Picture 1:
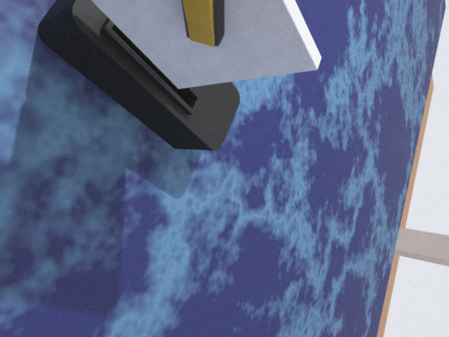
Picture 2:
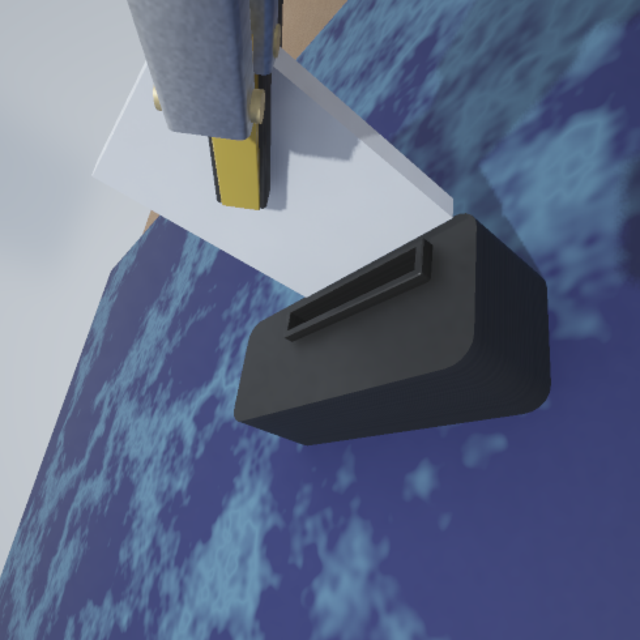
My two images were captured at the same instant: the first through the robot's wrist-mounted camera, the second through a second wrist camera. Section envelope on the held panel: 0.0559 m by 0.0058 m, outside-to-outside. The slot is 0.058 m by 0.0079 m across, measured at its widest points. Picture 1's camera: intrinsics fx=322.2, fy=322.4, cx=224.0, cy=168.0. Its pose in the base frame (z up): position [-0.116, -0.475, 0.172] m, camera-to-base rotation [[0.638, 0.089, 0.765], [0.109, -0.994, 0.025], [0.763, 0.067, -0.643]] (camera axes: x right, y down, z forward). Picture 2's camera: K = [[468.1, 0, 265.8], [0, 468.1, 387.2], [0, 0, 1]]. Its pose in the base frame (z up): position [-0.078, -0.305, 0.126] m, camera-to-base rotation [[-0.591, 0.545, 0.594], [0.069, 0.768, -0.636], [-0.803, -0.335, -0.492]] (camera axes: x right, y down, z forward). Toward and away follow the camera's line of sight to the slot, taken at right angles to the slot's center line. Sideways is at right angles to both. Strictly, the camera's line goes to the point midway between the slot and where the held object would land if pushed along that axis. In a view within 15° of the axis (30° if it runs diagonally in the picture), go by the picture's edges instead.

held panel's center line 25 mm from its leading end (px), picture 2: [304, 212]
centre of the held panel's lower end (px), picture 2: [369, 256]
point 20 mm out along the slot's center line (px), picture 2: [295, 266]
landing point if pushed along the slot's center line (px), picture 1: [132, 45]
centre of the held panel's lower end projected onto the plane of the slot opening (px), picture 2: [384, 266]
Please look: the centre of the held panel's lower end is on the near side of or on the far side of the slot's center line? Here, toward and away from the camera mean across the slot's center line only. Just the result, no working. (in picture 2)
near side
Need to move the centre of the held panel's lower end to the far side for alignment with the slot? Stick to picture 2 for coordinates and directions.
yes
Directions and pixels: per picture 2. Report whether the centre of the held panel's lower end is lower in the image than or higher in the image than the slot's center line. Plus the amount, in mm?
13.9 mm higher
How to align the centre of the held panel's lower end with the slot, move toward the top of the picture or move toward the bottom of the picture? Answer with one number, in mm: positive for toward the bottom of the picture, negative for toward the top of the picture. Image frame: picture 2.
13.9
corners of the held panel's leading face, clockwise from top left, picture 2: [309, 283], [454, 199], [453, 218], [306, 297]
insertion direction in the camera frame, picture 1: [-0.76, -0.07, 0.64]
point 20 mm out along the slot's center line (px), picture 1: [188, 62]
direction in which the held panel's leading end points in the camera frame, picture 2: [0.80, 0.34, 0.49]
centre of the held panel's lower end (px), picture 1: [140, 43]
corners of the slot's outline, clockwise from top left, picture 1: [120, 15], [198, 98], [192, 109], [111, 28]
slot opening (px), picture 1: [160, 67]
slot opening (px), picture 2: [342, 294]
